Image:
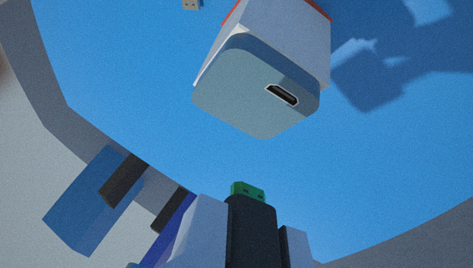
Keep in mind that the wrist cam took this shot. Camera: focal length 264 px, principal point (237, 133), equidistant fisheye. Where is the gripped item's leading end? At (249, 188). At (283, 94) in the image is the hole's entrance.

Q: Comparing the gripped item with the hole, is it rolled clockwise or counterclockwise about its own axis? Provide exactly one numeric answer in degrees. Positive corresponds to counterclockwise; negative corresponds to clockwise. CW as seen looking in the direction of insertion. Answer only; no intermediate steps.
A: 2

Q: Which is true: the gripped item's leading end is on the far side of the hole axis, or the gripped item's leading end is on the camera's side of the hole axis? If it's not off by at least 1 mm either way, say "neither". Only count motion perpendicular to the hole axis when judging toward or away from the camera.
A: Far side

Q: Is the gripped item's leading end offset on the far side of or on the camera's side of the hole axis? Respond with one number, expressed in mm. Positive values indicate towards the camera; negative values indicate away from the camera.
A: -12.0

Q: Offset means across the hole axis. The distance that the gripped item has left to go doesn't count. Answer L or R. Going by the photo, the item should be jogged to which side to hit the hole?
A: R

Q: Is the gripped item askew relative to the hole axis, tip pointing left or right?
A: Left

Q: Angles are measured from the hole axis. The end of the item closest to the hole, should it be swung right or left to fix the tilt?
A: It should be swung right.

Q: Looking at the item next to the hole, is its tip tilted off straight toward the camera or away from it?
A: Its tip is tilted off away from the camera.
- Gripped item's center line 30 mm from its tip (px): (250, 260)
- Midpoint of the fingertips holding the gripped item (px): (248, 225)
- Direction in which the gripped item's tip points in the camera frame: [0.02, -0.58, 0.81]
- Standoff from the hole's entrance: 38.5 mm
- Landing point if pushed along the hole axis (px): (268, 109)
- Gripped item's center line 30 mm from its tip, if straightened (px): (229, 266)
